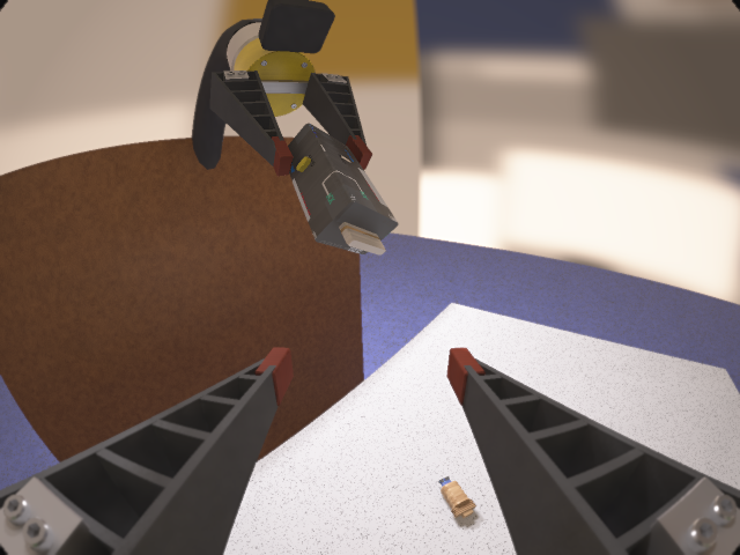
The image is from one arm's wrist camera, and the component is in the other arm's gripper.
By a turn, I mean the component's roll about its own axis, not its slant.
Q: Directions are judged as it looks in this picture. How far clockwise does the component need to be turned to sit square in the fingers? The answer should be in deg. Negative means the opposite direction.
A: -28
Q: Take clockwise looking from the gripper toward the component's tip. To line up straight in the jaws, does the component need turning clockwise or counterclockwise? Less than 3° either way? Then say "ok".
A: clockwise
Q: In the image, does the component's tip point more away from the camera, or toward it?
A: toward
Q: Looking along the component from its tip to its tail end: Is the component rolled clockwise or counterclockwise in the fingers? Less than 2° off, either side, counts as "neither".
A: clockwise
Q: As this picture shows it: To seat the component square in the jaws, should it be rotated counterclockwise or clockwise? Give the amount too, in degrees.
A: 28° counterclockwise
